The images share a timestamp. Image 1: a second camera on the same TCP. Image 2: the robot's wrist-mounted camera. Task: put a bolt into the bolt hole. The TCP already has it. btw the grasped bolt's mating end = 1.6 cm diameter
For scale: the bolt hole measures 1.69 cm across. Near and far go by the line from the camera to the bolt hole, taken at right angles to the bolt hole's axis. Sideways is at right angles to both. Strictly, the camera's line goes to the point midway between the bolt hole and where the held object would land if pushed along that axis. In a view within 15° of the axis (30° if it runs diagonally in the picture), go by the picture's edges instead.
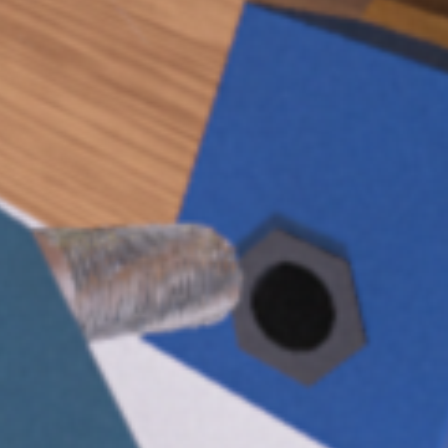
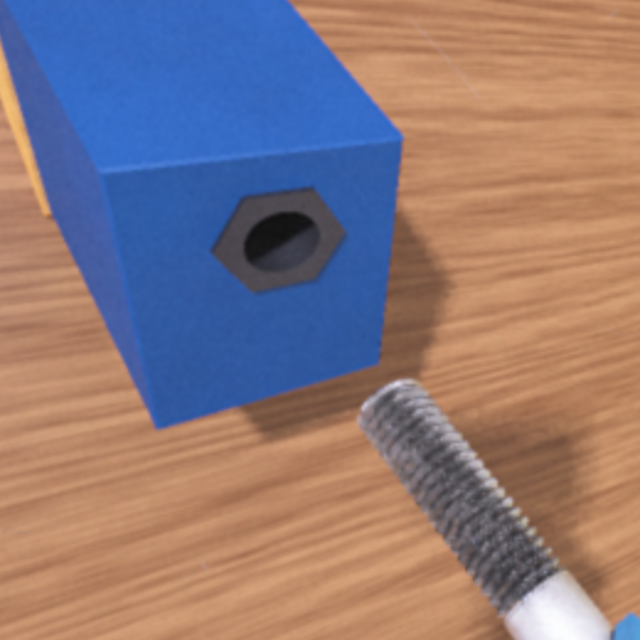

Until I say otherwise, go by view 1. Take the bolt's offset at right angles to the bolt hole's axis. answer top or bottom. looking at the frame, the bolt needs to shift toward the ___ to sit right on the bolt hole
bottom
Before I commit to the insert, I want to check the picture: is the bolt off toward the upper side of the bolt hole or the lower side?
It's off toward the upper side in the picture.
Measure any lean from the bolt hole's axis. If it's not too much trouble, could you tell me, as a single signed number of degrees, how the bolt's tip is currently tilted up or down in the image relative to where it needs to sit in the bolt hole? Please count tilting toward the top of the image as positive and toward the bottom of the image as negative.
-5°
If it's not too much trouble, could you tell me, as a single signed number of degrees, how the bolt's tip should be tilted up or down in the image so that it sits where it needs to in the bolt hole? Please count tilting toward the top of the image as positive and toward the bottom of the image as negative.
+5°
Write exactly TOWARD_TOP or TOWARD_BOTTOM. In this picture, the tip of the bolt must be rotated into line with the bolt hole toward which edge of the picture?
TOWARD_TOP
